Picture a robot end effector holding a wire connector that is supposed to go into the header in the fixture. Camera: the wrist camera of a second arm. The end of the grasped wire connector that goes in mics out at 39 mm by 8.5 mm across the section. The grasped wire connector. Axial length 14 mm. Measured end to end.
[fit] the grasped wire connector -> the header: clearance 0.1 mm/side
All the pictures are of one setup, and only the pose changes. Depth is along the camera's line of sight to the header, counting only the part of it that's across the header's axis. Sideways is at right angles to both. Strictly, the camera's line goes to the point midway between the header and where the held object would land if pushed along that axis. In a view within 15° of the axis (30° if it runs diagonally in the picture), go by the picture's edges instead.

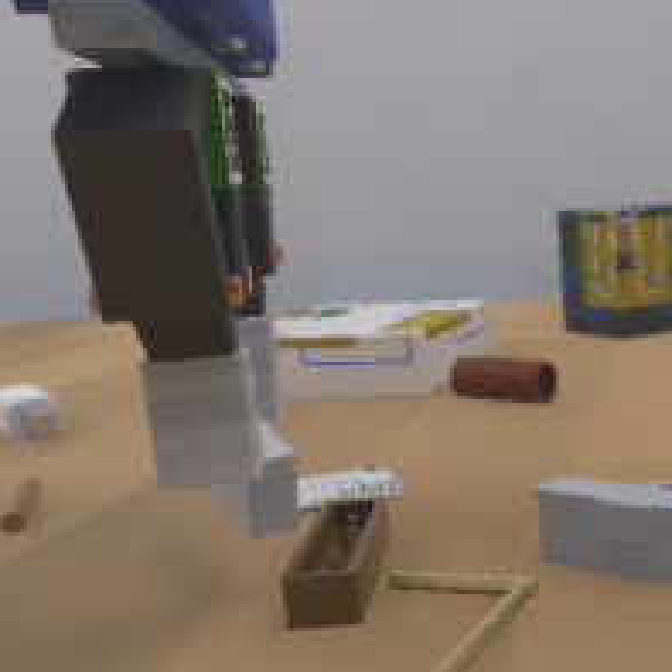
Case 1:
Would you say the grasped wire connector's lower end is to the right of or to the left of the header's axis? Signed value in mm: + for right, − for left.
-16.7

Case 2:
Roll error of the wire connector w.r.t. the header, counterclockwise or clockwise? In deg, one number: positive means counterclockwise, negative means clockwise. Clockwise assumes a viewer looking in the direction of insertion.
31

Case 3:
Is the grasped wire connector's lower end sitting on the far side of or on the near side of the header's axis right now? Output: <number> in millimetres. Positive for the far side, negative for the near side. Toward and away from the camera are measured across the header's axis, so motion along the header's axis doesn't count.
11.2

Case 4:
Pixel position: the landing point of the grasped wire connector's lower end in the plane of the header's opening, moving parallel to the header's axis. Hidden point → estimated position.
[243, 529]

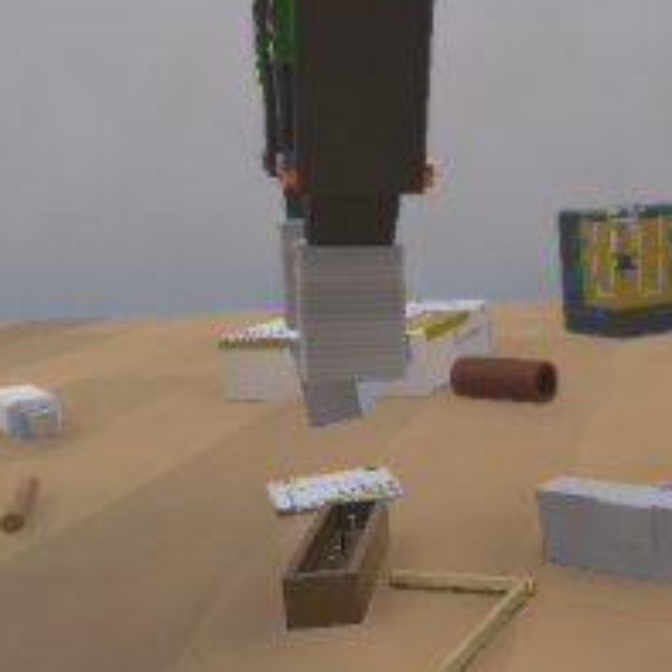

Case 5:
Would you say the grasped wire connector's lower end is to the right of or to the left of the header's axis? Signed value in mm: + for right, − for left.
5.1

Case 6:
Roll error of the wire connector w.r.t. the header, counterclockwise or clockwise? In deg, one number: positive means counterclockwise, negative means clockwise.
1

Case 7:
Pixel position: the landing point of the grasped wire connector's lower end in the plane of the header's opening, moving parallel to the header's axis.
[368, 531]

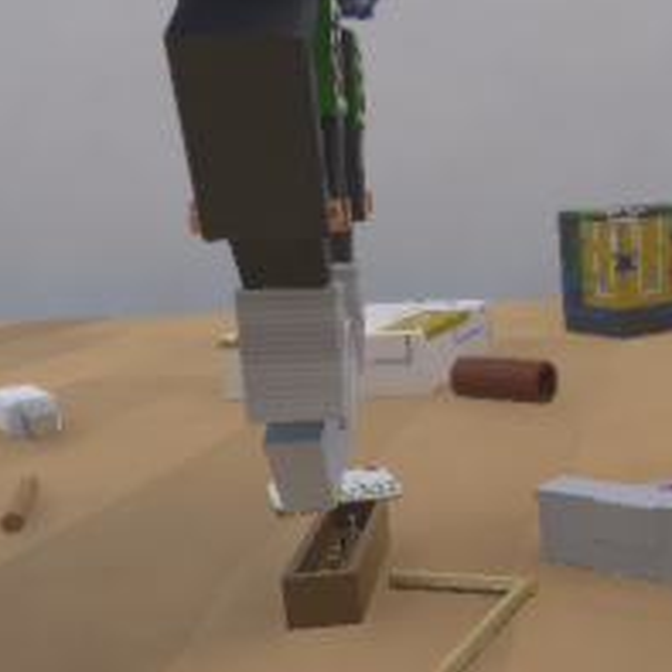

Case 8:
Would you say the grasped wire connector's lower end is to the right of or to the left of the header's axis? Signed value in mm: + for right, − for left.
-0.5

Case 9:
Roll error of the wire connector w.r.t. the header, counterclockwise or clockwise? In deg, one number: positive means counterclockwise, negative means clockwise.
-1

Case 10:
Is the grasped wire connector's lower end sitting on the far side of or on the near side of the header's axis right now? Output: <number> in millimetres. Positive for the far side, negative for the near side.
-2.2

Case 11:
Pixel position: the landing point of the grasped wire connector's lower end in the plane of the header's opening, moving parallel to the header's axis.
[337, 537]

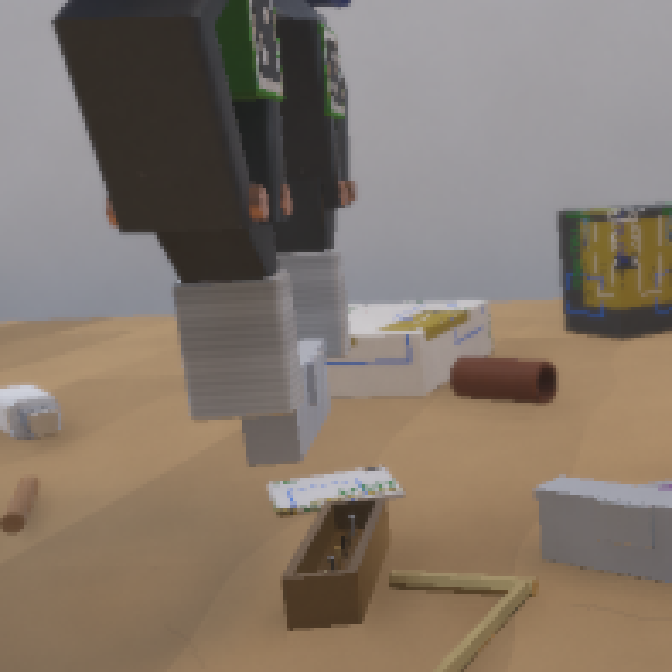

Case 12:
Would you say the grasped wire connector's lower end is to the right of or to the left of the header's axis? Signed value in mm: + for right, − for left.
-5.9

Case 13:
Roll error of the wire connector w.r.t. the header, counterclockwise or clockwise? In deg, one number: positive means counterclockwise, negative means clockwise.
3

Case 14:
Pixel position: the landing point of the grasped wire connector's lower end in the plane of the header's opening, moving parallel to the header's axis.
[305, 535]

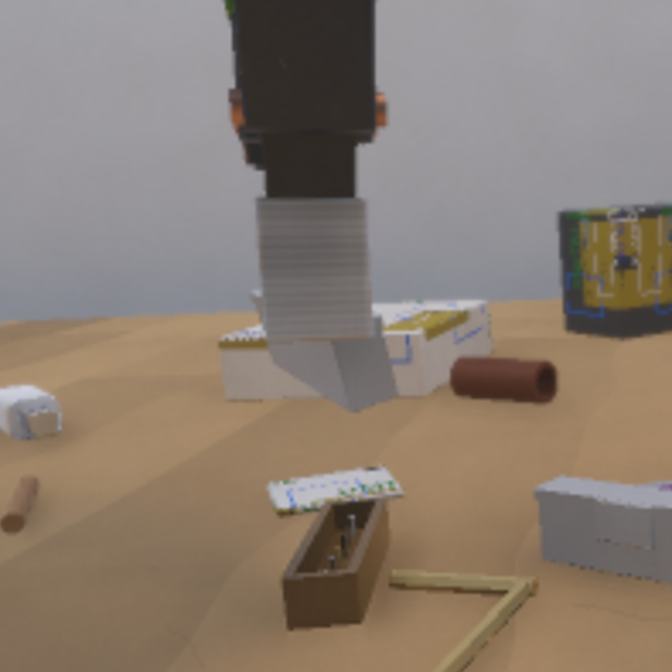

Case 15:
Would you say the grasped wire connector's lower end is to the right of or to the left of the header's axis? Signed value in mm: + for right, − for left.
1.8

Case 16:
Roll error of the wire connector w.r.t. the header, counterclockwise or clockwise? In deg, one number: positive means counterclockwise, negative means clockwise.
29

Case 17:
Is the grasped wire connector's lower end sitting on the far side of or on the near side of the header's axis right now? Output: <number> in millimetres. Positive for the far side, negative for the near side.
-2.5

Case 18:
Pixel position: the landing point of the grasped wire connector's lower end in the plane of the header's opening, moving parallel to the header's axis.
[349, 536]

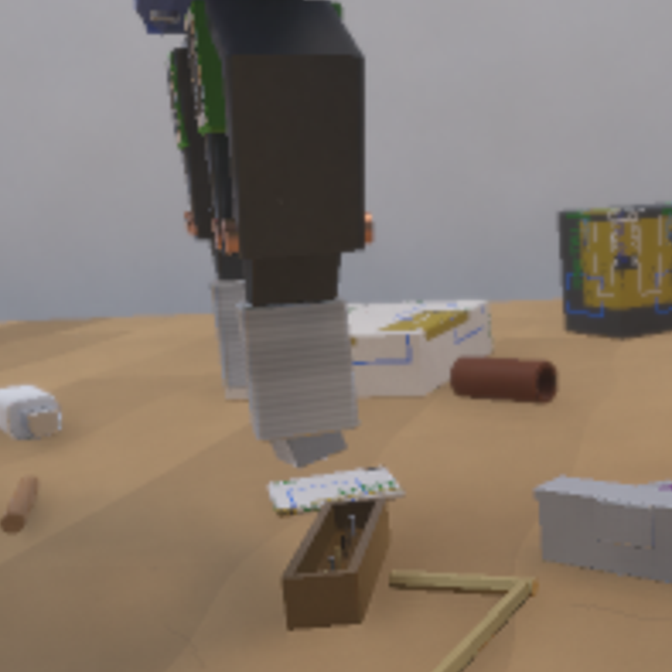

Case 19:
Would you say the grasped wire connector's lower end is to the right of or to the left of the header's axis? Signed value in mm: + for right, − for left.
-3.5

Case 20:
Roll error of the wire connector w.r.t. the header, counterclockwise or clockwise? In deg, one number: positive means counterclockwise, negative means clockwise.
20

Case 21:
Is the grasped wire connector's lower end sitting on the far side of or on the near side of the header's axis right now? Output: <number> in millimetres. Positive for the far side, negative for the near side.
1.5

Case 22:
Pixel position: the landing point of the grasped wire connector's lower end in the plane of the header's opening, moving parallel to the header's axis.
[319, 533]
